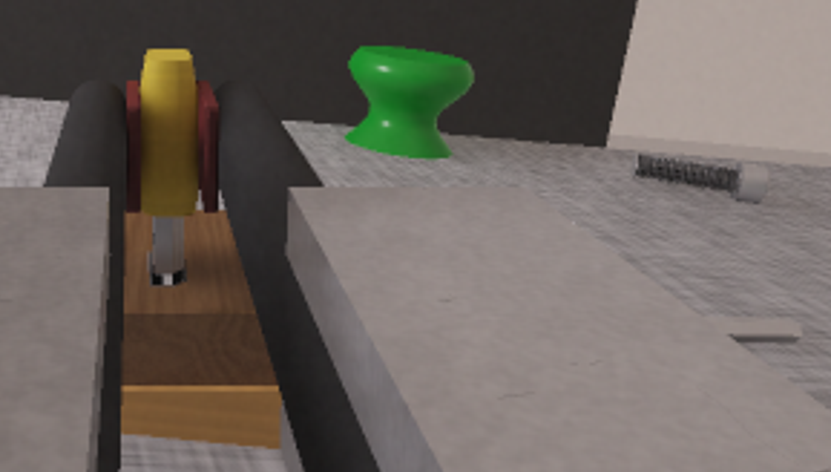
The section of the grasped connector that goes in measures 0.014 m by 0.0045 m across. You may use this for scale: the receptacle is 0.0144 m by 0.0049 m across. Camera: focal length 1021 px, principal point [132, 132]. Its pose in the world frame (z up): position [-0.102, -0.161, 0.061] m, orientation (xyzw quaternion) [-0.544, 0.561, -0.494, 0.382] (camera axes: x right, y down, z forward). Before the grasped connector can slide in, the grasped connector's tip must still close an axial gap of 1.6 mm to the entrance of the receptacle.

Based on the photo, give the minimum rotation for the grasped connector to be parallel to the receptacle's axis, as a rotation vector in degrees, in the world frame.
[0, 0, 0]
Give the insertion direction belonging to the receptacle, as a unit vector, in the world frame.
[-0.01, -0.11, -0.99]
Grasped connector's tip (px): [167, 258]
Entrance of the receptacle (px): [167, 268]
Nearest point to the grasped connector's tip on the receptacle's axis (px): [167, 258]
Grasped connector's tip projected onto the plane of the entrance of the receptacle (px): [167, 268]
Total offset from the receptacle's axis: 0.0 cm
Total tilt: 0°
